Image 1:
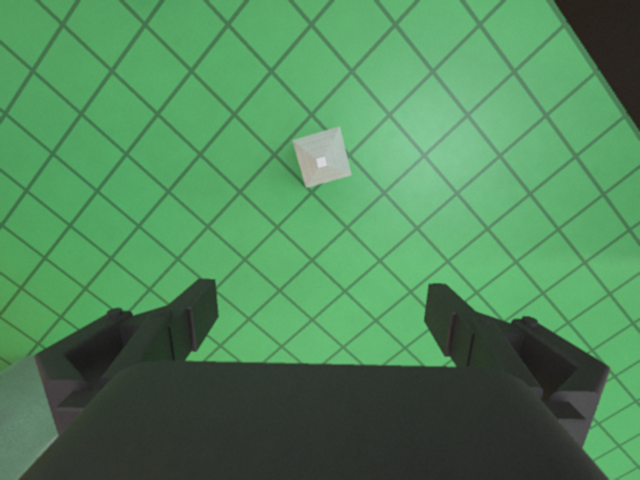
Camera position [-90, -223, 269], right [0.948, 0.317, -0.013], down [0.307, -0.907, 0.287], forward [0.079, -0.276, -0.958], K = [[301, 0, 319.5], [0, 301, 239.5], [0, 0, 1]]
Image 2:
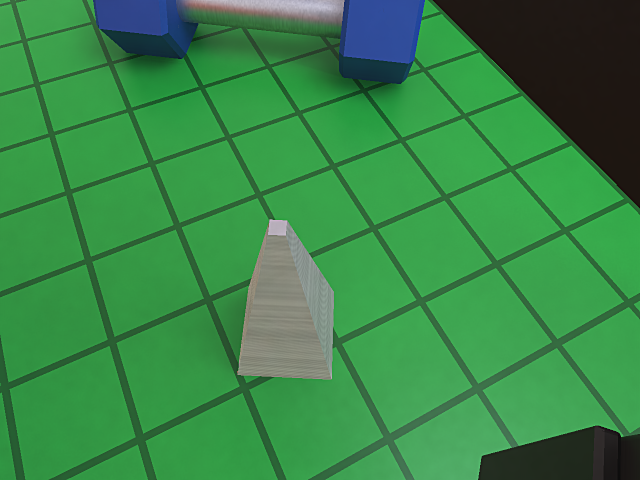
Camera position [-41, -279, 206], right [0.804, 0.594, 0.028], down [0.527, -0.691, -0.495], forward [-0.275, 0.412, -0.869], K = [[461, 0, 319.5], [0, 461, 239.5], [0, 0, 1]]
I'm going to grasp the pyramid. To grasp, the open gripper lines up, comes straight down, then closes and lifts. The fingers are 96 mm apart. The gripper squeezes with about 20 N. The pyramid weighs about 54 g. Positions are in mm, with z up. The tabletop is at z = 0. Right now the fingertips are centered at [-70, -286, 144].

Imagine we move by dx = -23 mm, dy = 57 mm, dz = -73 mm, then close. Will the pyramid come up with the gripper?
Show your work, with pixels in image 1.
Open fingertips: [241, 157] and [392, 159]
Their height above the table: 71 mm
Way in: clear.
The fingers overlap it by 22 mm from their tips.
Width at the pads: 16 mm
Once gripped, the pads press on it about 10° from head-on.
Weight: about 54 g
Center of mass: [322, 158], 0 mm horizontally from the middle of where it's gripped
The pads can hold that.
Answer: Yes.
